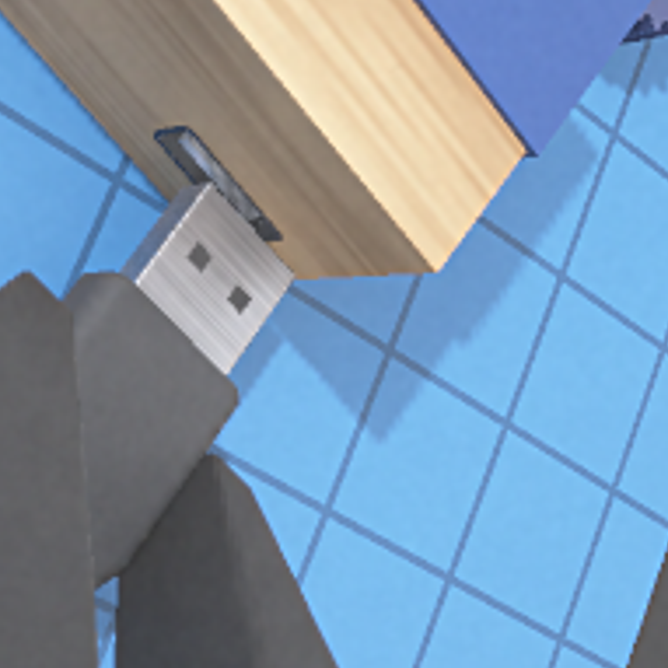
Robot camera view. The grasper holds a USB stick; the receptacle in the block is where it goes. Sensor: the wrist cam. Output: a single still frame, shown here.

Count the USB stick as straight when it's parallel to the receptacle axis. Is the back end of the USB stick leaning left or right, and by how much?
Right, 2°
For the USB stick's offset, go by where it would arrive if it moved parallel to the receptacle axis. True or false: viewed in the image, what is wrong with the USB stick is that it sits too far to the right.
True
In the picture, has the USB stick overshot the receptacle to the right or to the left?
It has overshot to the right.
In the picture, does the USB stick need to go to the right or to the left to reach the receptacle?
It needs to go to the left.
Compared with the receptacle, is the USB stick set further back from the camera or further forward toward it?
Further back
